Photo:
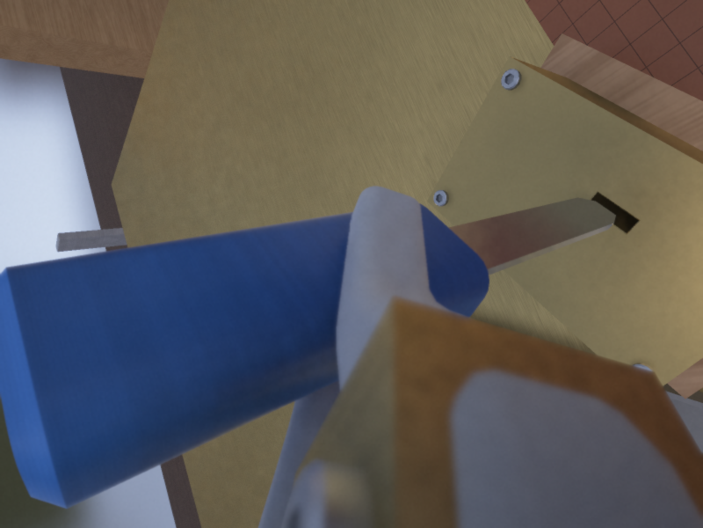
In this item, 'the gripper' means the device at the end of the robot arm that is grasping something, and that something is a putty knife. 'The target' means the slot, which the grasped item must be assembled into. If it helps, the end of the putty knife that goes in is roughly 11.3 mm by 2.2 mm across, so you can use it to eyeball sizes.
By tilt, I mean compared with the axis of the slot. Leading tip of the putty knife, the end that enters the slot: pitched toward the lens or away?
Toward the lens

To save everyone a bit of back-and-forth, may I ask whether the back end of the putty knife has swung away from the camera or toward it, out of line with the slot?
Away

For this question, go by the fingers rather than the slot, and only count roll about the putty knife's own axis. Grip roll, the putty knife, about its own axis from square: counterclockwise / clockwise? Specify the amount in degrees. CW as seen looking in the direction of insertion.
0°

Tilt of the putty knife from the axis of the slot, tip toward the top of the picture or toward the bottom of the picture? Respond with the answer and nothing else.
up

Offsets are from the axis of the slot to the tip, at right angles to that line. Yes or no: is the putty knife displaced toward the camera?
Yes

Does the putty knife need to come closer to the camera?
No.

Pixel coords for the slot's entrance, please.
(611,212)

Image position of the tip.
(604,209)

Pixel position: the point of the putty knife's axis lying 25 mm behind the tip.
(563,221)

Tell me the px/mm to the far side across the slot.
3.8

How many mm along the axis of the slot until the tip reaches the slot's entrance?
10 mm

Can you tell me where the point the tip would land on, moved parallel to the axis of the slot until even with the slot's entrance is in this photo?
(615,207)
